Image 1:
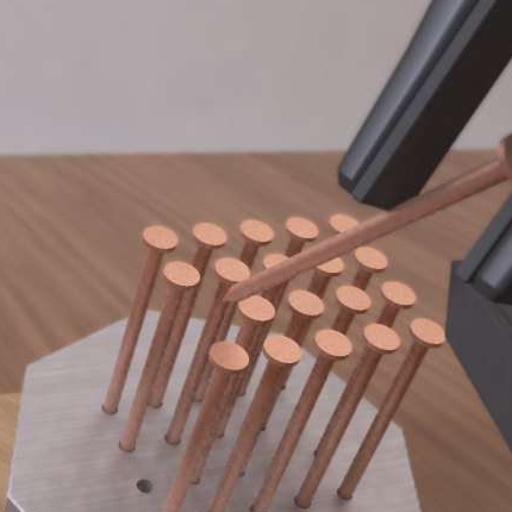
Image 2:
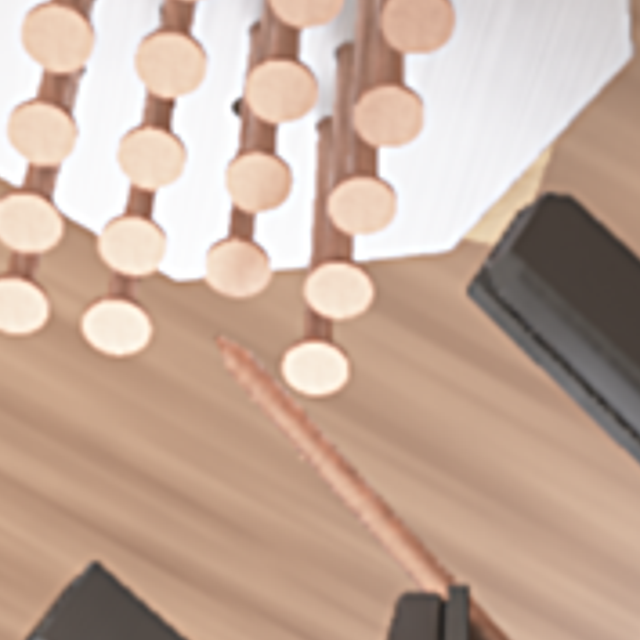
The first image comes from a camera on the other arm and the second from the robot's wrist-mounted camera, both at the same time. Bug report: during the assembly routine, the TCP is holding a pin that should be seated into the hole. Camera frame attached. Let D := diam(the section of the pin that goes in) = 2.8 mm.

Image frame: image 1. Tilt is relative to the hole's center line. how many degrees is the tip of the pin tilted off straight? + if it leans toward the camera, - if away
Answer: -27°
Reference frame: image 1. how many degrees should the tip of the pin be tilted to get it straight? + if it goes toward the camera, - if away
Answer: +27°
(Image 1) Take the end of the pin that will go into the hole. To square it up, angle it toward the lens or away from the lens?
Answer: Toward the lens
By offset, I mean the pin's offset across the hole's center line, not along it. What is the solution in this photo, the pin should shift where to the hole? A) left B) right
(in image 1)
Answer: A
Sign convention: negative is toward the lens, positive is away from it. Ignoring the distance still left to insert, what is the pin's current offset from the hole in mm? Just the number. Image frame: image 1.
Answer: 2
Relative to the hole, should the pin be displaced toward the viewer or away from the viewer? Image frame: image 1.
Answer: Toward the viewer
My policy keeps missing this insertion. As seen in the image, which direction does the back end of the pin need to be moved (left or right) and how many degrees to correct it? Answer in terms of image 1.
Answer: Left, 23 degrees
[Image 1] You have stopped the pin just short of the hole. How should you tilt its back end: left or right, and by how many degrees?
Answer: Left, 23°
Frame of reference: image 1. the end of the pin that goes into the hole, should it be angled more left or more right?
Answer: right
